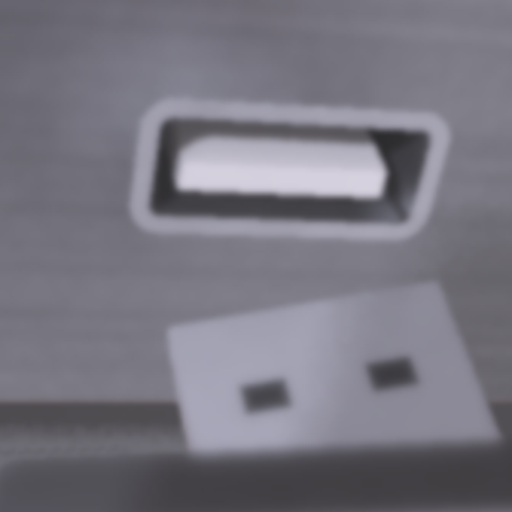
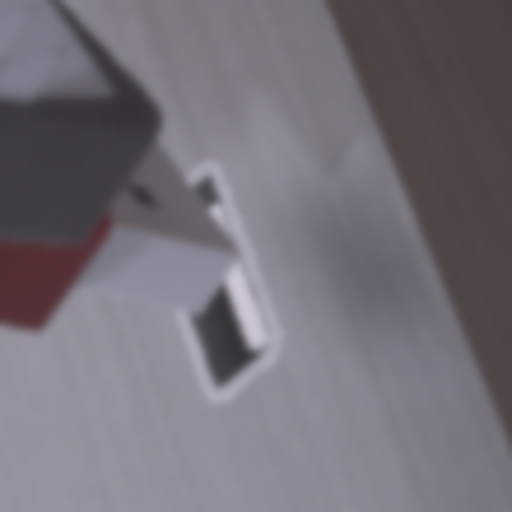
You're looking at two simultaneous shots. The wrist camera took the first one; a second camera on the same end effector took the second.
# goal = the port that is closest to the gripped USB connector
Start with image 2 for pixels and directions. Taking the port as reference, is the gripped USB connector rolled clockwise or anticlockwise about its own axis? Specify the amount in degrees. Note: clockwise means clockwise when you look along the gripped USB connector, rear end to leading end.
Anticlockwise, 14.8°
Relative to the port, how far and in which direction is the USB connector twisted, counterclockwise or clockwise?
It's twisted 14.8° counterclockwise.
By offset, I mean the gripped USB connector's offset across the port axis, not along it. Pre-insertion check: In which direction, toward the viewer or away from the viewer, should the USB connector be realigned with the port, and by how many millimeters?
Away from the viewer, 2.9 mm
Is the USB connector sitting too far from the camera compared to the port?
No
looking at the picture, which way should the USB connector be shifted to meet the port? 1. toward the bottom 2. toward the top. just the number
1
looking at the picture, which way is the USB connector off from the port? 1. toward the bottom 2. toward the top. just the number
2
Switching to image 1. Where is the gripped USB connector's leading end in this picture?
[306, 341]
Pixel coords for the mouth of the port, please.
[290, 172]
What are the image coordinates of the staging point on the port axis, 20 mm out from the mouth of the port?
[405, 471]
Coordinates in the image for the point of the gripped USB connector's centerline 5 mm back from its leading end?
[328, 415]
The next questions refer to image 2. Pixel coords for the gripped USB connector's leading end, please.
[172, 216]
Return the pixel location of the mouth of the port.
[213, 280]
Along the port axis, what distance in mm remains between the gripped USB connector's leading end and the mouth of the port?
7.0 mm
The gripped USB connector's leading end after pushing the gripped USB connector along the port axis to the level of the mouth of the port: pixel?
[260, 242]
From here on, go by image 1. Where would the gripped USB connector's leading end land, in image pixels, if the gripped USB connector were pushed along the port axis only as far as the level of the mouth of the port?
[273, 247]
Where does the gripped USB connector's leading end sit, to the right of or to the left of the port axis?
Left
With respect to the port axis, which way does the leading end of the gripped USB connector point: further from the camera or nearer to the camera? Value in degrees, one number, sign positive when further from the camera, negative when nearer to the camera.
0.8
